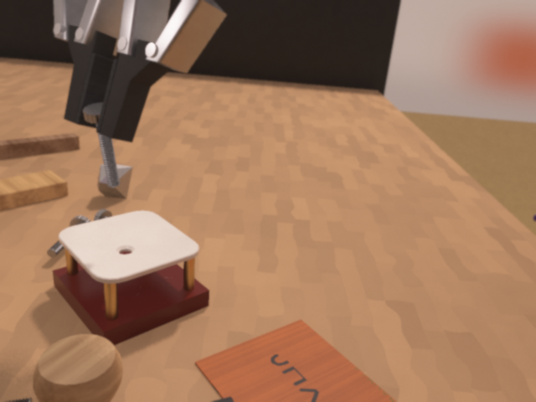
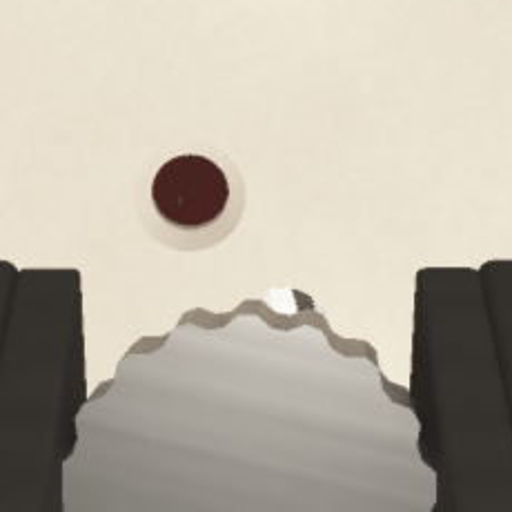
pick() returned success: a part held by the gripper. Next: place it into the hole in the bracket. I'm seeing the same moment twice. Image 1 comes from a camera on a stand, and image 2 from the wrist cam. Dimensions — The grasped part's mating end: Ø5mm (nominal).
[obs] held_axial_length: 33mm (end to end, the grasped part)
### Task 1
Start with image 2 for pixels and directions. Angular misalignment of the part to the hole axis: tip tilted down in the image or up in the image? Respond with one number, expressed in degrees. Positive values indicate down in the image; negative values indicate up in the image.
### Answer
11
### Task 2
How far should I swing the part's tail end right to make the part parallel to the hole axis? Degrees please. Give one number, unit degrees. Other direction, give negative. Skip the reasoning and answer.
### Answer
4
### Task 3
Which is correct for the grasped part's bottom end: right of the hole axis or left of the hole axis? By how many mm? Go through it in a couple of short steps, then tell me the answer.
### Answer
Tip at (284,334), hole at (189,196)
Gap along the axis ≈ 28.3 mm
Pushed straight in, it lands at (273,191)
Its miss has a component of 83.7 px right
Scale that way ≈ 14.47 px/mm
Offset = 83.7 / 14.47 = 5.8 mm
Answer: 5.8 mm right
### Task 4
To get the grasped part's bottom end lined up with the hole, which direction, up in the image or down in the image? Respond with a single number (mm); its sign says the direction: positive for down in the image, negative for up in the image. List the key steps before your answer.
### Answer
Tip at (284,334), hole at (189,196)
Gap along the axis ≈ 28.3 mm
Pushed straight in, it lands at (273,191)
Its miss has a component of 4.9 px up in the image
Scale that way ≈ 14.19 px/mm
Offset = 4.9 / 14.19 = 0.3 mm
Answer: 0.3
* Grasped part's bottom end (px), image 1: (113,184)
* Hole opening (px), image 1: (125,249)
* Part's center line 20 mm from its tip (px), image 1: (105,140)
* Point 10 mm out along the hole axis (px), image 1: (124,229)
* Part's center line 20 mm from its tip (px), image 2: (266,419)
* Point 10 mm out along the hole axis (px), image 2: (184,238)
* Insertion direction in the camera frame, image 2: [-0.02, -0.08, 1.00]
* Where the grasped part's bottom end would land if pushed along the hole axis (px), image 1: (116,245)
